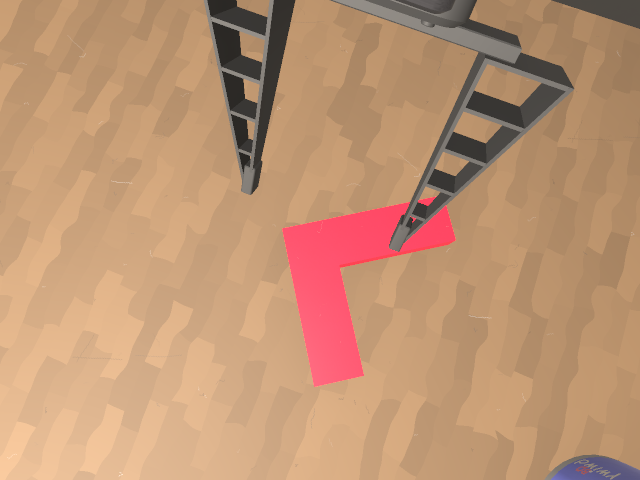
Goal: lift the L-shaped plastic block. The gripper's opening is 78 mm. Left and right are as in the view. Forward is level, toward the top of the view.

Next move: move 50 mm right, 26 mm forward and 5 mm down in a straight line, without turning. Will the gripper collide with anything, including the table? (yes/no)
no
